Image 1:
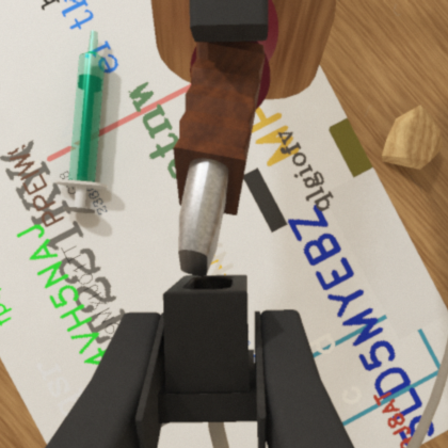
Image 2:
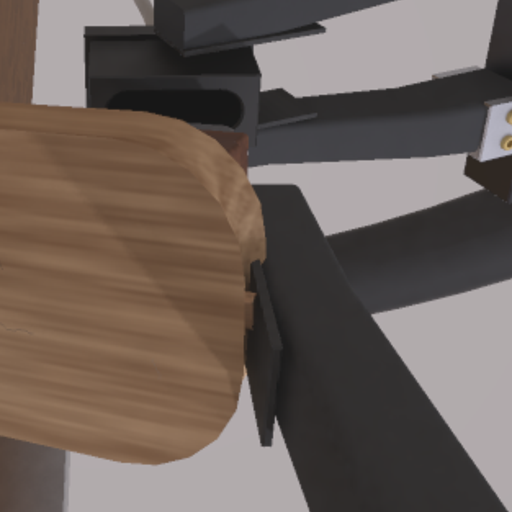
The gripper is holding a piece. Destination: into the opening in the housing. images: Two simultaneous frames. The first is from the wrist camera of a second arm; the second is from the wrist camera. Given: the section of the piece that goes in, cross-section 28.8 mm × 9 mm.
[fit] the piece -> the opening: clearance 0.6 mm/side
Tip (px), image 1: (193, 263)
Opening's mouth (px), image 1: (210, 282)
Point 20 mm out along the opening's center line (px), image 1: (208, 199)
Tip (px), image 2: (190, 137)
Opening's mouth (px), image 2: (174, 112)
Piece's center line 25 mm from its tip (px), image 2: (154, 173)
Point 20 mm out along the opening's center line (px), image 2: (180, 156)
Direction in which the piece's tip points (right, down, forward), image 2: [0.36, -0.27, 0.89]
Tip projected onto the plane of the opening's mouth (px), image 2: (188, 128)
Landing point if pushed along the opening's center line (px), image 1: (193, 283)
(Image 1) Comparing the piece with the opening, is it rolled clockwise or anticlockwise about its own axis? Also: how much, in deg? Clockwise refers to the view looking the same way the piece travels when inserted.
3° anticlockwise
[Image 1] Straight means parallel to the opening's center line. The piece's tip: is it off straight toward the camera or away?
Toward, by 20°.
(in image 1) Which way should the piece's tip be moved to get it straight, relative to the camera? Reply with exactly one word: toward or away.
away
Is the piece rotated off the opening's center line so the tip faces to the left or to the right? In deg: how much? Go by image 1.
12° left
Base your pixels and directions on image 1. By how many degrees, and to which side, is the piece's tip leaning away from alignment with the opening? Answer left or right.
12 degrees, left
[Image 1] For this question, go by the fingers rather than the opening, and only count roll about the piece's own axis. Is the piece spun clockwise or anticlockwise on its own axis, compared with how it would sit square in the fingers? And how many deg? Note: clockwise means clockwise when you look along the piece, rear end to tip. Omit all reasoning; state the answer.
1° anticlockwise
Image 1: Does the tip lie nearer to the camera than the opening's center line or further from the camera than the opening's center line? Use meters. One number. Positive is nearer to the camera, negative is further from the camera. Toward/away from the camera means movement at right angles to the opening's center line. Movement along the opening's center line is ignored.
+0.0030
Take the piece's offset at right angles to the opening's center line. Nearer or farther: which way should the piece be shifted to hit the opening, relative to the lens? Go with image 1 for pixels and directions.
Farther
